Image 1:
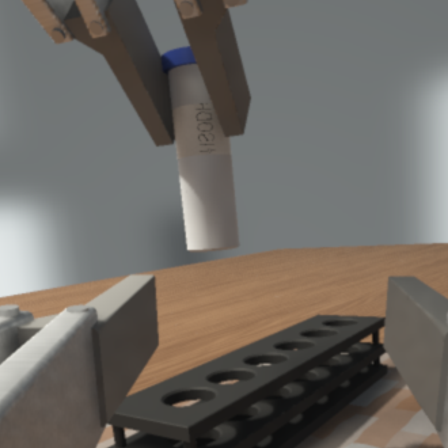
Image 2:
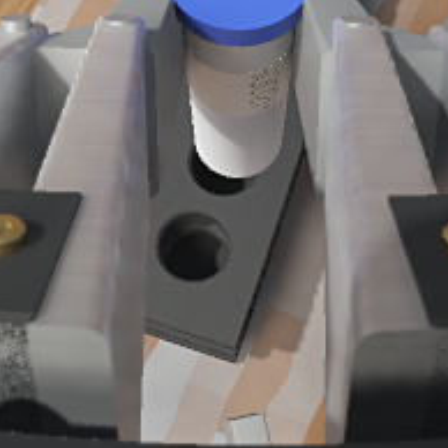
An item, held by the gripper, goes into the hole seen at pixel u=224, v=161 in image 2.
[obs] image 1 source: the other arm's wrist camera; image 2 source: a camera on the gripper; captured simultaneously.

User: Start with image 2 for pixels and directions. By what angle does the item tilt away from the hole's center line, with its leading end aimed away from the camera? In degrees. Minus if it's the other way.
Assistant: 0
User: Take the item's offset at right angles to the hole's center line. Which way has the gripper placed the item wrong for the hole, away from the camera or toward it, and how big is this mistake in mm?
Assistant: Toward the camera, 18.5 mm.
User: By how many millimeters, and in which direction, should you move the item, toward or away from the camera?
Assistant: 18.5 mm away from the camera
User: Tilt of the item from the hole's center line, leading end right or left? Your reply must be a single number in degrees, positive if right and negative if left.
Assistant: 0
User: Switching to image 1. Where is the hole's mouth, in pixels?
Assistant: [231, 375]
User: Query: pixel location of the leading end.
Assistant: [213, 249]
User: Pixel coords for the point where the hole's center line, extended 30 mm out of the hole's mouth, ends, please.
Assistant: [225, 315]
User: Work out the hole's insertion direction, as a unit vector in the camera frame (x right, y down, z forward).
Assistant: [0.09, 0.97, 0.21]
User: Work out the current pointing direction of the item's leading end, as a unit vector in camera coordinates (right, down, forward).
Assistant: [0.09, 0.97, 0.21]
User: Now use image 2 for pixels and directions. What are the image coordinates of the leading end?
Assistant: [238, 138]
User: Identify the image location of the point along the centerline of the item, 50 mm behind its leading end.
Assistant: [238, 41]
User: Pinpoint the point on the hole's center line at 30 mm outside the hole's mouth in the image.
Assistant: [223, 125]
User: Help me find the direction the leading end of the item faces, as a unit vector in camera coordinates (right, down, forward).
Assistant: [0.02, 0.50, 0.87]
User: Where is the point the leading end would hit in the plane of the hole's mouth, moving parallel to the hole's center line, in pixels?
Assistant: [237, 213]
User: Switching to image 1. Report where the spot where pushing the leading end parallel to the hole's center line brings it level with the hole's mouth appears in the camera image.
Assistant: [227, 387]
